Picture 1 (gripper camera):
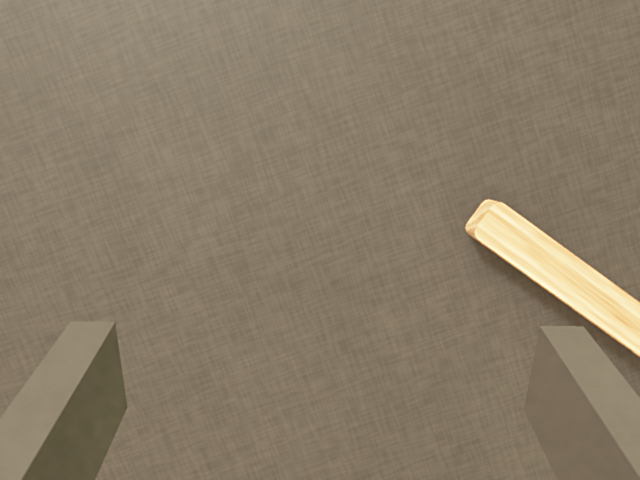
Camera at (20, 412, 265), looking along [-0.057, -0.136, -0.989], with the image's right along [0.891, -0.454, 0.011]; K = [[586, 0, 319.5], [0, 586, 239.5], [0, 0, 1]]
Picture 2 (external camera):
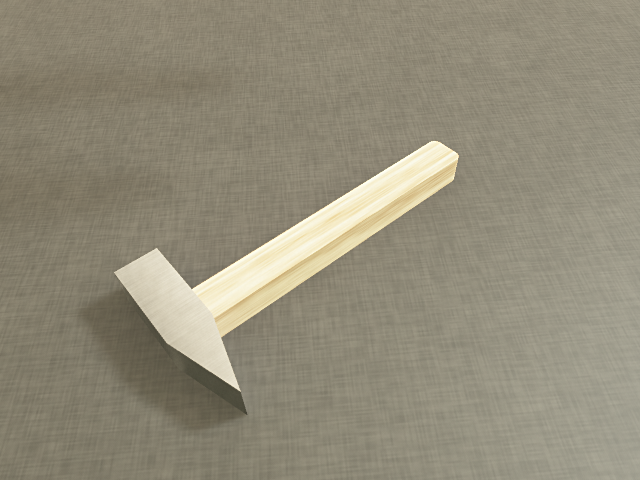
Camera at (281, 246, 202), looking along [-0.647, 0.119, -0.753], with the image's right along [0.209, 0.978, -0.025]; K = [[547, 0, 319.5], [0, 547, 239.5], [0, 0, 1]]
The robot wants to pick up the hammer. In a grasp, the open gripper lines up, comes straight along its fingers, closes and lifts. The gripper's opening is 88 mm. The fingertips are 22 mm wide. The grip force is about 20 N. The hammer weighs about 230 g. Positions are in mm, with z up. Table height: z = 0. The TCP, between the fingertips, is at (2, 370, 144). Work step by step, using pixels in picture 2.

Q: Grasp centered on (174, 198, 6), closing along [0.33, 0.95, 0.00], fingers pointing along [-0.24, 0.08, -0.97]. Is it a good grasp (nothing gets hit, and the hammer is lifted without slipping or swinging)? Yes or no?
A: Open fingertips: (44, 380) and (264, 404)
Their height above the table: 6 mm
Way in: clear.
The fingers overlap it by 14 mm from their tips.
Width at the pads: 15 mm
Once gripped, the pads press on it about 15° from head-on.
Weight: about 230 g
Center of mass: (199, 308)
The pads can hold that.
Answer: Yes
